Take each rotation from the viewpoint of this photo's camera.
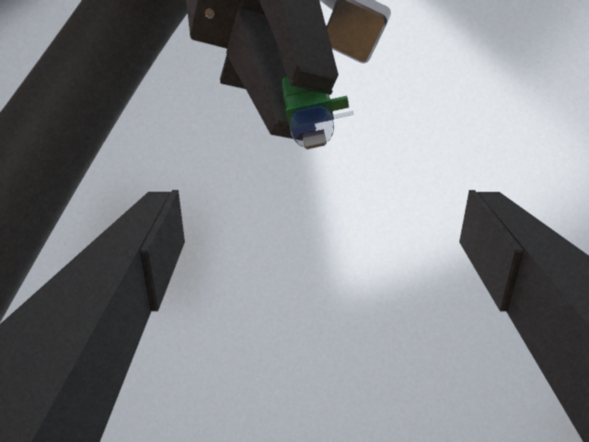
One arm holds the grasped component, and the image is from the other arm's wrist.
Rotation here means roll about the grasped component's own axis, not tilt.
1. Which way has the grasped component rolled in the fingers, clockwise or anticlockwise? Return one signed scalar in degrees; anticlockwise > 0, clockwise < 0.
32
